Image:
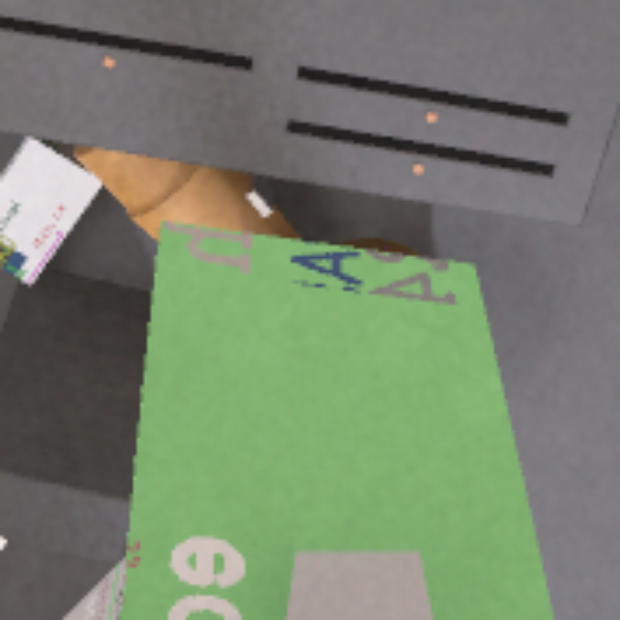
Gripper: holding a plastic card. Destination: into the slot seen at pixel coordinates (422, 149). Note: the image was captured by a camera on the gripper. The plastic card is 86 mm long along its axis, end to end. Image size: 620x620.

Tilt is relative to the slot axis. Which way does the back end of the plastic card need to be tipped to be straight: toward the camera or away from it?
The back end needs to be tipped toward the camera.

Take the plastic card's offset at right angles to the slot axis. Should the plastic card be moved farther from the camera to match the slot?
Yes

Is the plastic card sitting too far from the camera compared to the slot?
No

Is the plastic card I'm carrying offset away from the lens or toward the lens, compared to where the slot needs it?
It's offset toward the lens.

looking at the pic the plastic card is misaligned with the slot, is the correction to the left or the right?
to the right

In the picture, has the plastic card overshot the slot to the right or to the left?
It has overshot to the left.

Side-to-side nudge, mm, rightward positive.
20.6 mm
